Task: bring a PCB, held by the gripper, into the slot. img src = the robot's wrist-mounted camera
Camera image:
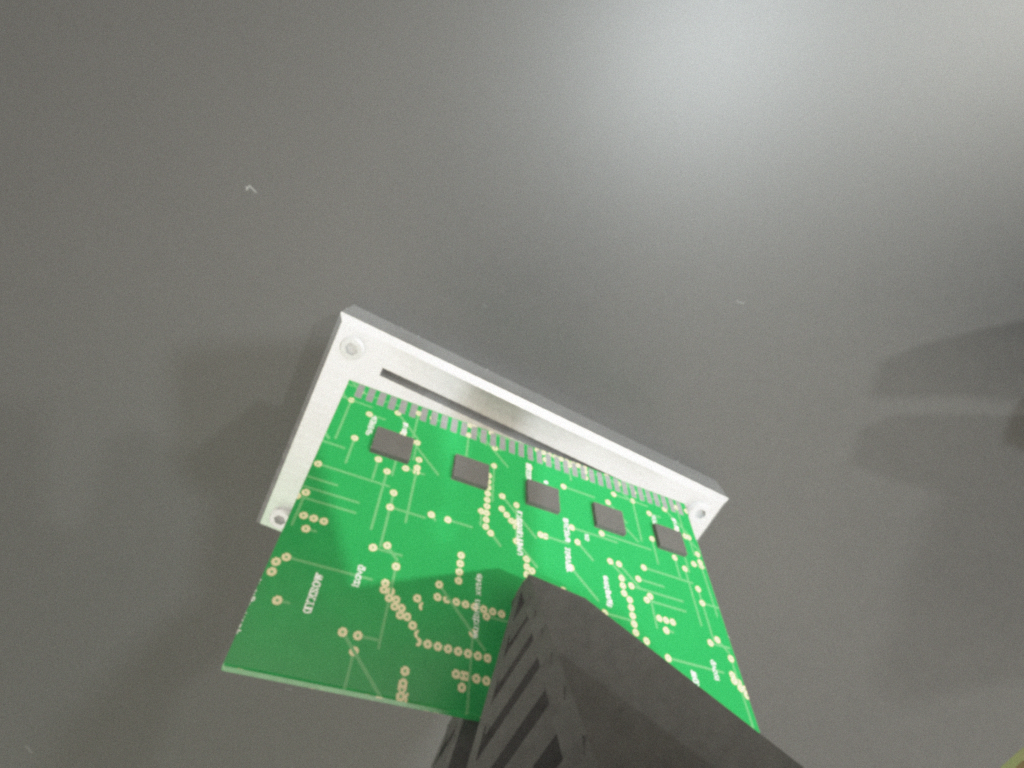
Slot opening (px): (534, 443)
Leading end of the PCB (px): (531, 449)
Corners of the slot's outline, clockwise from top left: (387, 369), (673, 504), (668, 511), (383, 377)
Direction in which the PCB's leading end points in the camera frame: [0.00, -0.60, 0.80]
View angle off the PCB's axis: 44°
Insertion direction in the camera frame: [0.01, -0.31, 0.95]
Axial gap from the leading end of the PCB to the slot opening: 13.0 mm
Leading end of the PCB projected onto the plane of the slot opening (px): (530, 423)

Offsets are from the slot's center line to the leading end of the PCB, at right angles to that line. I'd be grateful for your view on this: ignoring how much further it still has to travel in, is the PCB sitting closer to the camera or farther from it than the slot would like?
closer

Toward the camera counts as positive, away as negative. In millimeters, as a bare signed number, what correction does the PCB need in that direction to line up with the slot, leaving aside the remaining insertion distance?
-4.9

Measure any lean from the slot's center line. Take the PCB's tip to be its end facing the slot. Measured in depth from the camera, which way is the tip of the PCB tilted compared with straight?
Toward the camera

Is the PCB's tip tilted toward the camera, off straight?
Yes.
